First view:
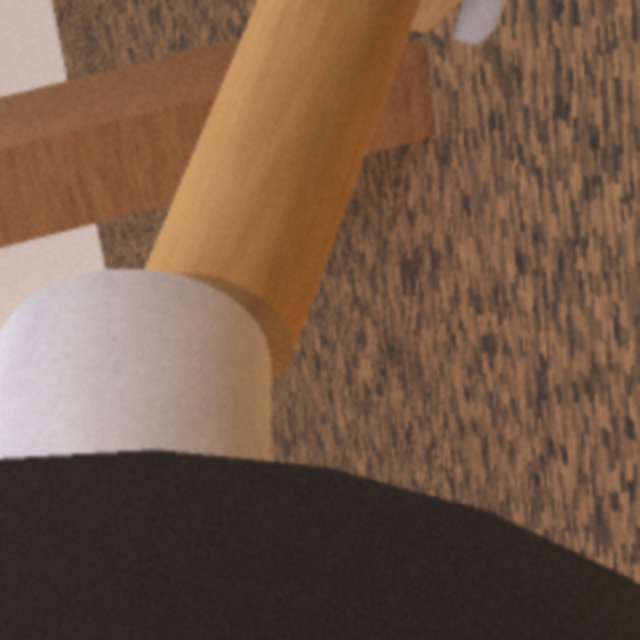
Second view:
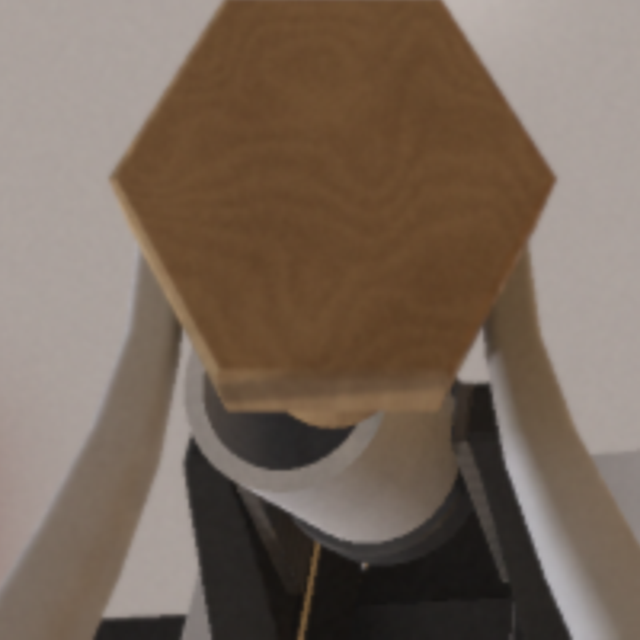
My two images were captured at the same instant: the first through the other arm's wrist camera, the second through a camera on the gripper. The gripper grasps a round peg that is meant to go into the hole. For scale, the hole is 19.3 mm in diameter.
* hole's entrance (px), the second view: (286, 378)
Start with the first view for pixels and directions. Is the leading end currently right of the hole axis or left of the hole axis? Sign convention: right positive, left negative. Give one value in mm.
6.2
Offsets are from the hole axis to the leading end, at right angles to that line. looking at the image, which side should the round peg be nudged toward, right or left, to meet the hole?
left
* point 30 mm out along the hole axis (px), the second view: (189, 305)
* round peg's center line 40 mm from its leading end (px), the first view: (327, 33)
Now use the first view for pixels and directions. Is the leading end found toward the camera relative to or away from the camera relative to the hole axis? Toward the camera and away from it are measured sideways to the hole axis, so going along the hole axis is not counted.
away
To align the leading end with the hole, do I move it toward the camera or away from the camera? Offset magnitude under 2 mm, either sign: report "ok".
ok
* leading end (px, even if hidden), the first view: (204, 347)
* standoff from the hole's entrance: 3.4 mm
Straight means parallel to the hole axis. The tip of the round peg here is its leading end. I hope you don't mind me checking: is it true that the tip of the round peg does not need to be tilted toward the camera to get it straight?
No
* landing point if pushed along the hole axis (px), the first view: (204, 376)
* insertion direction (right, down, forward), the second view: [0.28, 0.47, 0.84]
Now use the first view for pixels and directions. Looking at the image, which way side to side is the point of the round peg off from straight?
Left
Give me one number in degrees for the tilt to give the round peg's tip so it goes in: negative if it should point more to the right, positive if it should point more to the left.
-17°
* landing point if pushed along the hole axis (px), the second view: (341, 364)
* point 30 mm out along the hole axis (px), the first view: (144, 124)
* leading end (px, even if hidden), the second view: (332, 356)
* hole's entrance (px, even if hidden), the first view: (132, 364)
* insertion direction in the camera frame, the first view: [-0.05, 0.85, -0.52]
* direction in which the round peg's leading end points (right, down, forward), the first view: [-0.33, 0.84, -0.42]
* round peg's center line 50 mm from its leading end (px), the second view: (332, 251)
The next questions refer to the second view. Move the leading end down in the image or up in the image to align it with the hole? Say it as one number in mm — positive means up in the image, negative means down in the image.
-1.2
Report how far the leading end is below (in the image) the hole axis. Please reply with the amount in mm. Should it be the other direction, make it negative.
-1.2
